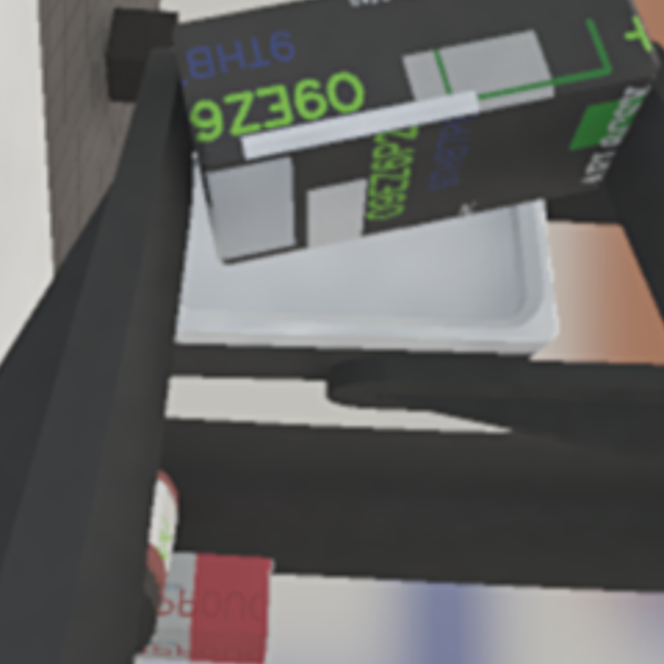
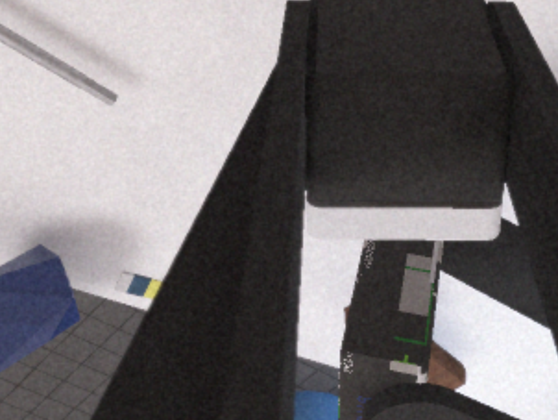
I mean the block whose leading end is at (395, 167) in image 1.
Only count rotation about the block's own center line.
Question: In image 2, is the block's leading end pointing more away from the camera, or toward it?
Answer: toward
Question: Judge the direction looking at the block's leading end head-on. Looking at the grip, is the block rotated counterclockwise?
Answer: no
